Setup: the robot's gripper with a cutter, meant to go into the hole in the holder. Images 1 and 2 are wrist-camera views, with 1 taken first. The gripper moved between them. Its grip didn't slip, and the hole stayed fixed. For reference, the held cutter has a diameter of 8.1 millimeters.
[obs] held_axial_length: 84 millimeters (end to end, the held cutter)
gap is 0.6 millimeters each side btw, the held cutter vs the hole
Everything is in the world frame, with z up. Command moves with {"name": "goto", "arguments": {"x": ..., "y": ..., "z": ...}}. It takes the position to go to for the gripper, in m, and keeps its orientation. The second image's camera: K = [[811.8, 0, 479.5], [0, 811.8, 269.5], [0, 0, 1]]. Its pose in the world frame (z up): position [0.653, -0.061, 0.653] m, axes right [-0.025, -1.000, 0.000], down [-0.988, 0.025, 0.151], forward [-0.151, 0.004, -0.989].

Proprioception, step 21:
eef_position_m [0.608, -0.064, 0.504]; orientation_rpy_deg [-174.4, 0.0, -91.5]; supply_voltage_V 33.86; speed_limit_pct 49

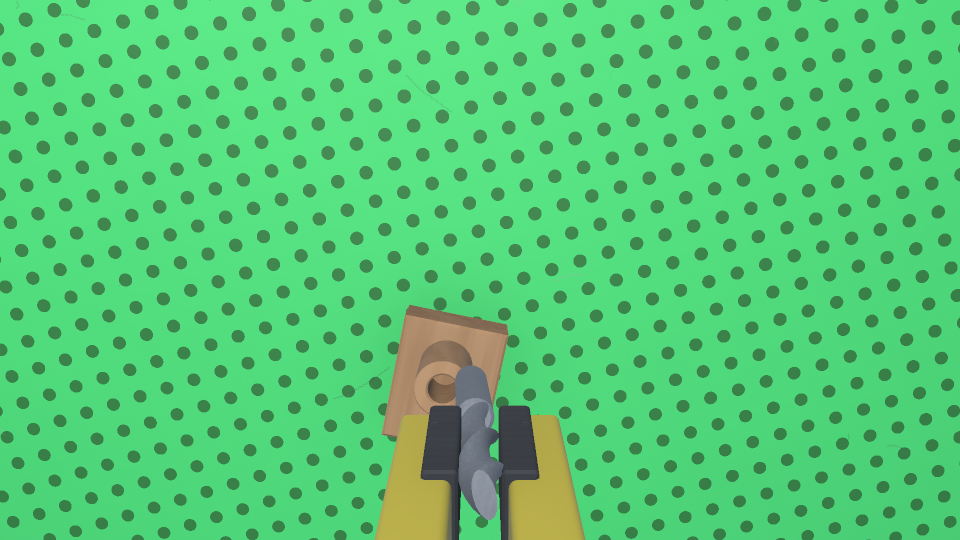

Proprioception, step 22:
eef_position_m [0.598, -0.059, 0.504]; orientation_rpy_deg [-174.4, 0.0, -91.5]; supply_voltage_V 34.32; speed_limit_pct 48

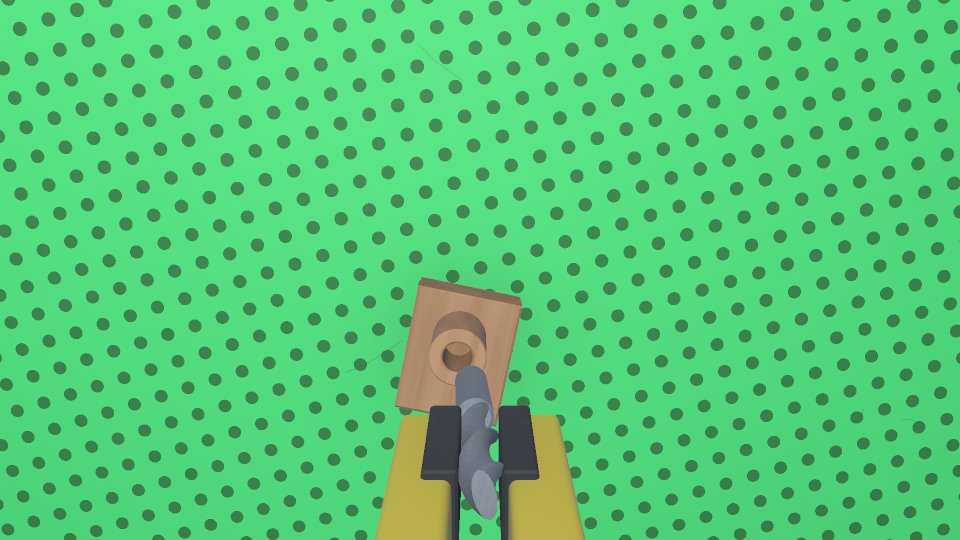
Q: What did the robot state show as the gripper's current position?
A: [0.598, -0.059, 0.504]

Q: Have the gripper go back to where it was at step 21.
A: {"name": "goto", "arguments": {"x": 0.608, "y": -0.064, "z": 0.504}}

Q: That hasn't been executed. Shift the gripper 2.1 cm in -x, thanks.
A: {"name": "goto", "arguments": {"x": 0.577, "y": -0.059, "z": 0.504}}

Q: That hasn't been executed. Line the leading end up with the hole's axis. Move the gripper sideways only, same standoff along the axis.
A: {"name": "goto", "arguments": {"x": 0.592, "y": -0.054, "z": 0.504}}
